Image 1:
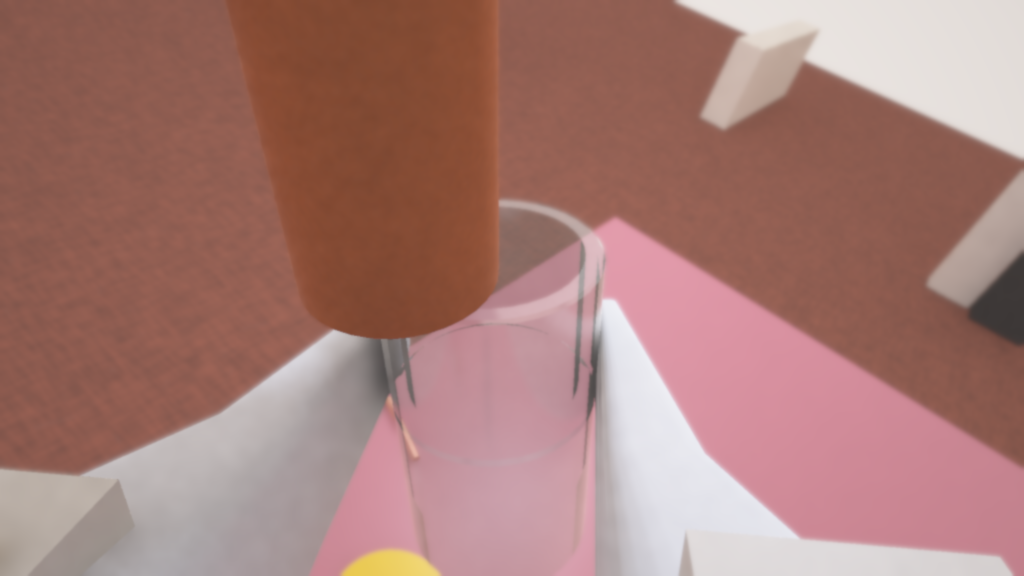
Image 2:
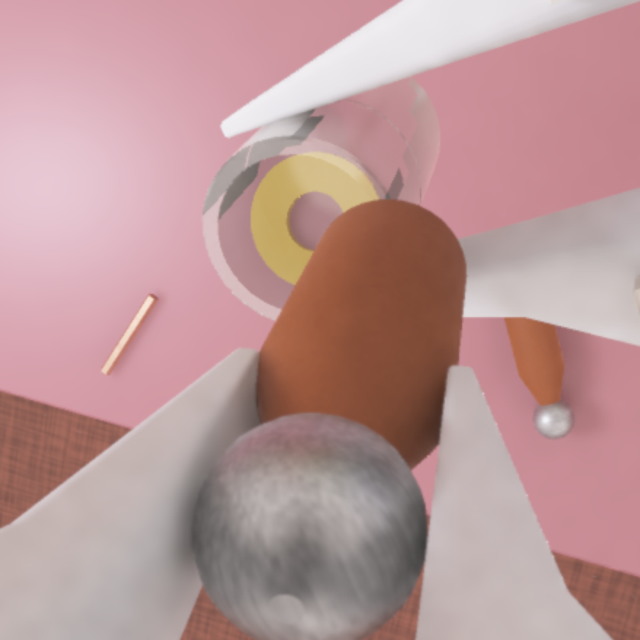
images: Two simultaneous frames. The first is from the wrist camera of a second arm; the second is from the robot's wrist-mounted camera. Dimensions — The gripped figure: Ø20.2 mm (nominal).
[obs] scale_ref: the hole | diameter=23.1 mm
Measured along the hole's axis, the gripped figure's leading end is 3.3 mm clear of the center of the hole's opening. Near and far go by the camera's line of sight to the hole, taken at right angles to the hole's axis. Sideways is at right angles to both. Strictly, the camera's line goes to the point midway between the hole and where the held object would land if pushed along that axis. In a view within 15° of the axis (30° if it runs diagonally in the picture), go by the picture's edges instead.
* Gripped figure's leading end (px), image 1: (400, 275)
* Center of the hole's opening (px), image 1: (487, 251)
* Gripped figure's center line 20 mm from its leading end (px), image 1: (376, 82)
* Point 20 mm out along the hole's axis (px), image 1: (480, 80)
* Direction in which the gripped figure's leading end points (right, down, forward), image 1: [-0.01, 0.79, 0.62]
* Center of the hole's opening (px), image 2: (299, 237)
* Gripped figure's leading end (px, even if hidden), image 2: (390, 272)
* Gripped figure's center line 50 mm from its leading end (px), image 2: (325, 483)
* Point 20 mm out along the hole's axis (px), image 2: (258, 301)
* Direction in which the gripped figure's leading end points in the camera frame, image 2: [0.14, -0.43, 0.89]
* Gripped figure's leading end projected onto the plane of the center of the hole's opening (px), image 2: (393, 262)
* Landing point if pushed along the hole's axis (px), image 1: (403, 301)

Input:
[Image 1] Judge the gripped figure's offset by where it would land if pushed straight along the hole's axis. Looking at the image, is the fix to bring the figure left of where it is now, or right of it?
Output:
The fix is to bring it right.

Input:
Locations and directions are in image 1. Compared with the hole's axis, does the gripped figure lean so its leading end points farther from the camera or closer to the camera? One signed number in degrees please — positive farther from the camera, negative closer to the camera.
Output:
4

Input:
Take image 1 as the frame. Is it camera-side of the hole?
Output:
Yes.

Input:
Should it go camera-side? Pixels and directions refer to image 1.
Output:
No.

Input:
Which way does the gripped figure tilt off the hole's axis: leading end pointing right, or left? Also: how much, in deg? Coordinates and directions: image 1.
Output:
Left, 1°

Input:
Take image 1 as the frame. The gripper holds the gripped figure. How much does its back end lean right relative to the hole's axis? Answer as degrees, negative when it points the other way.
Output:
1
